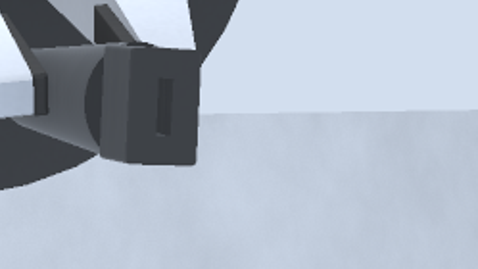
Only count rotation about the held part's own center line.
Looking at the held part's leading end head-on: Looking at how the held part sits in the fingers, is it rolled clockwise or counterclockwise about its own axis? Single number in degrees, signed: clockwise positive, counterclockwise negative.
+9

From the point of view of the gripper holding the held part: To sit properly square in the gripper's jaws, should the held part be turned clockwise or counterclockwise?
Clockwise

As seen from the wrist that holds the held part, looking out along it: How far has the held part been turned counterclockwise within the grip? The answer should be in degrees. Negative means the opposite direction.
+9

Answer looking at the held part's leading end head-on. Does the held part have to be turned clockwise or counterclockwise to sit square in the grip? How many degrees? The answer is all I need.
Counterclockwise, 9°
